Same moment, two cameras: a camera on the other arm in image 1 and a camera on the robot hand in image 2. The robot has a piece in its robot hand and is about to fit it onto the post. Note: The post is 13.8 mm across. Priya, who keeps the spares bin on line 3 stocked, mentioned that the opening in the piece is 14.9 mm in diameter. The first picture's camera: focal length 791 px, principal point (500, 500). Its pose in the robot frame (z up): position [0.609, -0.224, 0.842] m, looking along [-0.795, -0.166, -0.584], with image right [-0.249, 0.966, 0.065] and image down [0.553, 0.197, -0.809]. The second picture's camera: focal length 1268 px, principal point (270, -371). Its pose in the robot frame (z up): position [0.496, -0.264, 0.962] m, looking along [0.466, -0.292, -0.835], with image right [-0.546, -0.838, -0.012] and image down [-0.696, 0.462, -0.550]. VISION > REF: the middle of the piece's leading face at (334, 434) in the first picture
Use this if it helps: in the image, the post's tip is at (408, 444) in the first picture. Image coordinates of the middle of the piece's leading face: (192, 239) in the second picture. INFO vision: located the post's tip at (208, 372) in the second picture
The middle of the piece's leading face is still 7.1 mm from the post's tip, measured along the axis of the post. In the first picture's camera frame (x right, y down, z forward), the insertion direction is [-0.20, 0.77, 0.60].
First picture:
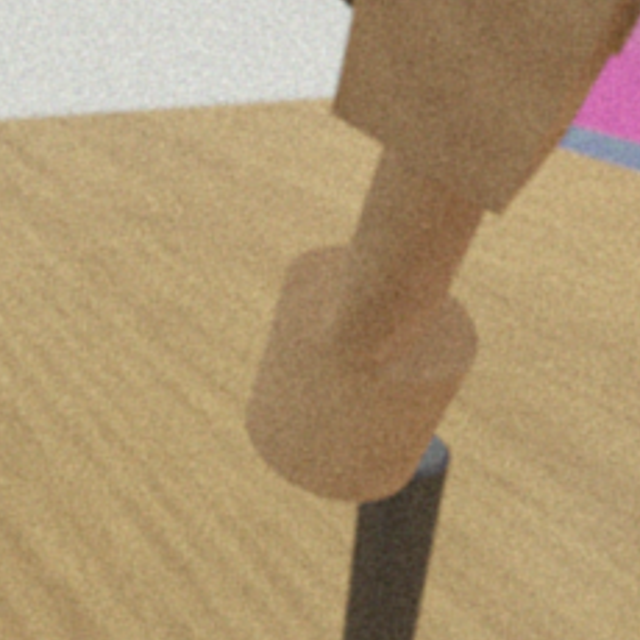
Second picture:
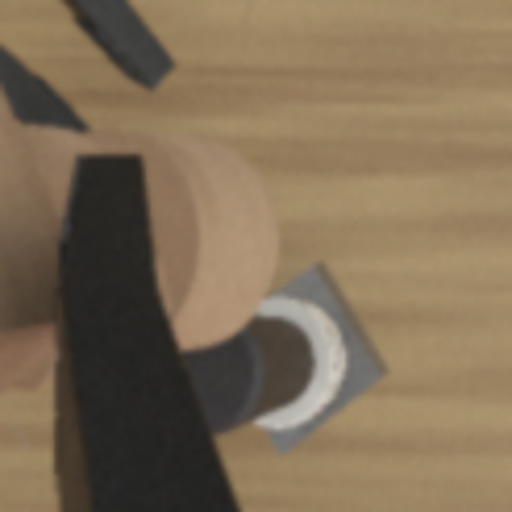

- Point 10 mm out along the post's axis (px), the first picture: (417, 389)
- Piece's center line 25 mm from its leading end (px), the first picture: (393, 292)
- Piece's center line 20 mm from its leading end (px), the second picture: (113, 241)
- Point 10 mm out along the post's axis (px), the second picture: (194, 375)
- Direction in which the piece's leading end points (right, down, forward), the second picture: [0.40, 0.39, 0.83]
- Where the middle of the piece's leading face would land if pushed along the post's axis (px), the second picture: (202, 242)
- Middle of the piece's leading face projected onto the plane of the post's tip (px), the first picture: (331, 475)
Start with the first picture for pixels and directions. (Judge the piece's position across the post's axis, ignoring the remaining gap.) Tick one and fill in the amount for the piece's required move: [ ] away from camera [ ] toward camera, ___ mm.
Away from camera, 10.2 mm
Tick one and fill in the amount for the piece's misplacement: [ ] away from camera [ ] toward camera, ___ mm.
Toward camera, 10.2 mm
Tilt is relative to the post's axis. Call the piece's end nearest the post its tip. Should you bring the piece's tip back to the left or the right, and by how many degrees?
The right, 13°
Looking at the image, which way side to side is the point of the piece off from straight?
Left
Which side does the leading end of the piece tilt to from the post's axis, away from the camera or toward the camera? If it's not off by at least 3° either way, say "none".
Away
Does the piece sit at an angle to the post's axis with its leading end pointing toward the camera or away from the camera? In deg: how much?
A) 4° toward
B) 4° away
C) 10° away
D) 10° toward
C
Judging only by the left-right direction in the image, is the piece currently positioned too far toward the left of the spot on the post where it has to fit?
Yes
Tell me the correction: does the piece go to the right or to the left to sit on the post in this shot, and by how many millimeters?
To the right, 10.8 millimeters
